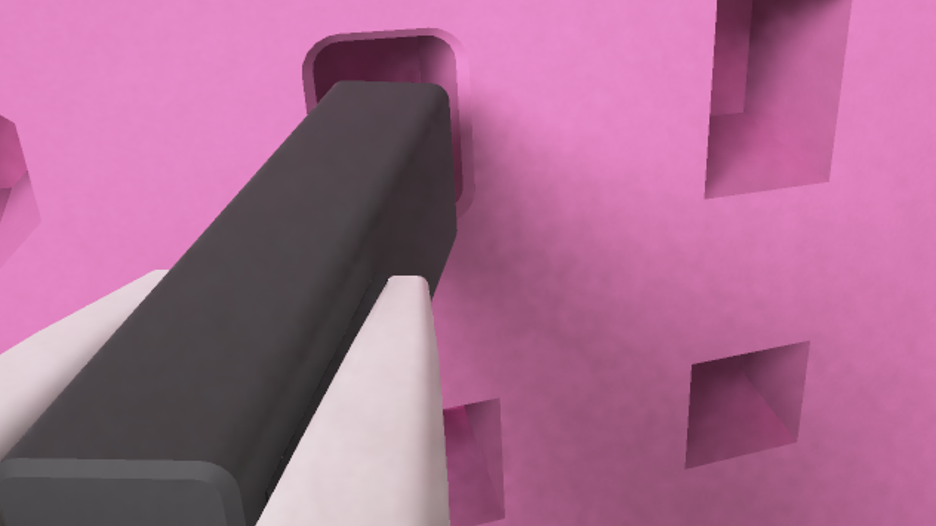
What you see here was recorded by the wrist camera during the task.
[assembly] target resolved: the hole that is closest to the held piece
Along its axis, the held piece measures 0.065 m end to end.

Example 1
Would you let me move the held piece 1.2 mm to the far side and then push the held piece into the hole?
Not yet. That move goes the wrong way. Swing the held piece's rear end 20° right and 8° to the far side, pivoting on its tip. Shift the held piece 1.2 mm to the near side. Then guide it straight in.
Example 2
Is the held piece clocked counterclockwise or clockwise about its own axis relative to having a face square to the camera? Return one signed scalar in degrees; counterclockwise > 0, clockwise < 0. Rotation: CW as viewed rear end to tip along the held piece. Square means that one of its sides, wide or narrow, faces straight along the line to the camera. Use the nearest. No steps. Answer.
31
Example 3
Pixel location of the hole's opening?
x=393, y=135
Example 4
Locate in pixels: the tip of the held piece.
x=397, y=163
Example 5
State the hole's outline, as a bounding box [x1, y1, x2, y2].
[310, 36, 466, 231]
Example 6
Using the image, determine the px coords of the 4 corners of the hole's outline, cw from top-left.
x=310, y=46, x=456, y=36, x=466, y=213, x=333, y=231
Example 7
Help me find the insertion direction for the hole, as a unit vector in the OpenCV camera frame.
[-0.39, -0.45, 0.81]
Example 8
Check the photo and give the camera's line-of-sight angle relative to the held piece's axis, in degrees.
26°
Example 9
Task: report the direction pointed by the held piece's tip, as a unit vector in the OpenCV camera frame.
[-0.03, -0.44, 0.90]
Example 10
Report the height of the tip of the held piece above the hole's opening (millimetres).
4.8 mm
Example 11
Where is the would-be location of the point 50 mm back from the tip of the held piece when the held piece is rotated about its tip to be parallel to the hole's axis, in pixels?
x=507, y=429
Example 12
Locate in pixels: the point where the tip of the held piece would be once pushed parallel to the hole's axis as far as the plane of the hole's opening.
x=390, y=147
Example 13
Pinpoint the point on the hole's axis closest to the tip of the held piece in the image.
x=400, y=151
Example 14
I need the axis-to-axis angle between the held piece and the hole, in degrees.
21°
